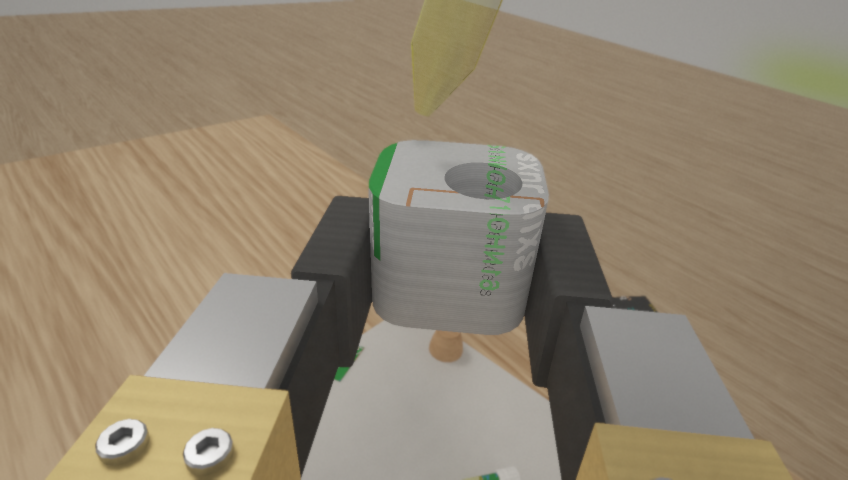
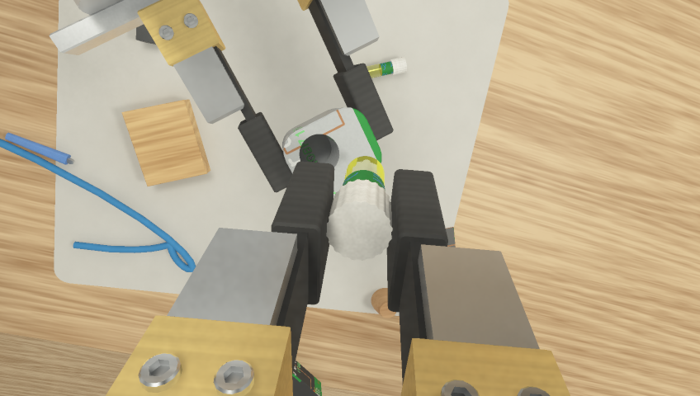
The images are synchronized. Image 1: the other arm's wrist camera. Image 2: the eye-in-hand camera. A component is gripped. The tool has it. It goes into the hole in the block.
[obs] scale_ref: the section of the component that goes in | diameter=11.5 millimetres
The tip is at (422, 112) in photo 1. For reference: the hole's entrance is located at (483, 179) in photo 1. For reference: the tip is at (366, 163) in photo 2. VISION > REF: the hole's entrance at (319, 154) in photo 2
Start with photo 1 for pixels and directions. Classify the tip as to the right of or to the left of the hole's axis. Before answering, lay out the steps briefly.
Tip at (422, 112), hole at (483, 179)
Gap along the axis ≈ 7.9 mm
Pushed straight in, it lands at (421, 153)
Its miss has a component of 63.8 px left
Scale that way ≈ 5.58 px/mm
Offset = 63.8 / 5.58 = 11.4 mm
Answer: Left
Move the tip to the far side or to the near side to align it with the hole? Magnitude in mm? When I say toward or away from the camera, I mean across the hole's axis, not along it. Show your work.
Tip at (422, 112), hole at (483, 179)
Gap along the axis ≈ 7.9 mm
Pushed straight in, it lands at (421, 153)
Its miss has a component of 21.8 px to the far side
Scale that way ≈ 2.49 px/mm
Offset = 21.8 / 2.49 = 8.8 mm
Answer: Near side, 8.8 mm
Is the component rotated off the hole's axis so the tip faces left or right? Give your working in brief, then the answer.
Tip at (422, 112)
10 mm back along its center line: (442, 57)
If it were straight, that would be at (424, 54)
The difference has a component of 18.1 px right
At about 5.99 px/mm, that's 18.1 / 5.99 = 3.0 mm
Its back end leans asin(3.0 / 10) = 17° that way, so its tip points left
Answer: Left
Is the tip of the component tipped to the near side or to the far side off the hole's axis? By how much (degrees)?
Near side, 3°
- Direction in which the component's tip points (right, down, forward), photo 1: [-0.34, 0.78, 0.52]
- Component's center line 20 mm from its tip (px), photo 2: (363, 186)
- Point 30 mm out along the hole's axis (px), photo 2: (331, 165)
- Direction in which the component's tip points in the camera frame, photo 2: [0.07, -0.40, 0.92]
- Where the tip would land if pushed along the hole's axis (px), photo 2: (361, 160)
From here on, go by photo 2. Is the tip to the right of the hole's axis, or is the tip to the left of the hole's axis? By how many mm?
Right, 14.2 mm
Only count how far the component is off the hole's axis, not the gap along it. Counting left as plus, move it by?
14.2 mm
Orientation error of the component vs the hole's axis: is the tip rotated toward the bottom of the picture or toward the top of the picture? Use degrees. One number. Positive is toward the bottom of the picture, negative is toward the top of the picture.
-11
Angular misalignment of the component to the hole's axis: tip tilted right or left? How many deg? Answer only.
Right, 14°
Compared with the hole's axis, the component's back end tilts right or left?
Left
